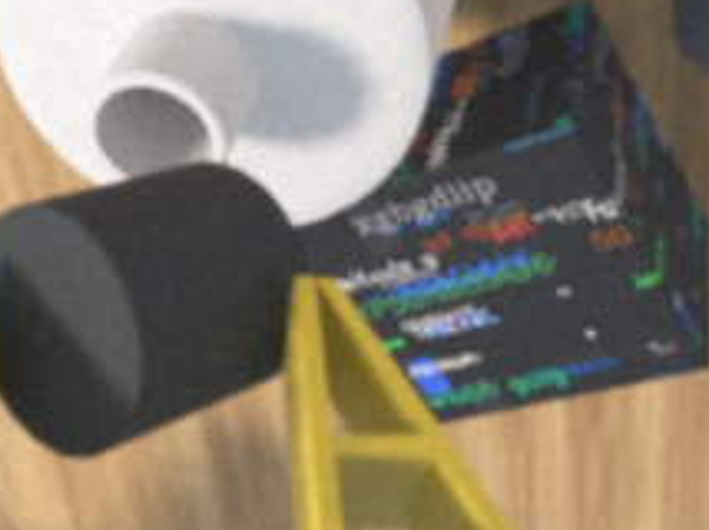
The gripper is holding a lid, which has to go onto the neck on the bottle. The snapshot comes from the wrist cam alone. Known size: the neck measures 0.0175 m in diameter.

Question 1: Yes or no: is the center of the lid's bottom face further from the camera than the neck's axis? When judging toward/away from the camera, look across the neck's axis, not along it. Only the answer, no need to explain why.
no
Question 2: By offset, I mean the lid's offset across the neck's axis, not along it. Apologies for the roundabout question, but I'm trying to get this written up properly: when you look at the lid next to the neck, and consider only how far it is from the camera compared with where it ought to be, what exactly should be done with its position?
Move it farther from the camera
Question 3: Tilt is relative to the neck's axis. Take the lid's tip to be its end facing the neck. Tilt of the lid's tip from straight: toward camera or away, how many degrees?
Away, 8°
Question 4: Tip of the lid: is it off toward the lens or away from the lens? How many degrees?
Away from the lens, 8°
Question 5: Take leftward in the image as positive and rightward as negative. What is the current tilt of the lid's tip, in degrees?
-33°
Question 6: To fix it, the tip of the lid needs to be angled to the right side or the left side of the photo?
It needs to be angled to the left side.
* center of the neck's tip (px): [152, 138]
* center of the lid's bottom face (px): [222, 273]
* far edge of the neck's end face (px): [130, 189]
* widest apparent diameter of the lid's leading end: 231 px
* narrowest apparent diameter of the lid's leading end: 163 px
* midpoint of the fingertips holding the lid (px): [140, 315]
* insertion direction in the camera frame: [0.32, -0.59, 0.74]
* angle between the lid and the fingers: 55°
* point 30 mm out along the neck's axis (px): [56, 315]
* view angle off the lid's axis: 45°
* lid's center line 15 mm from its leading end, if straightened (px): [175, 385]
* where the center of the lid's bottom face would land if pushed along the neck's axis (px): [280, 134]
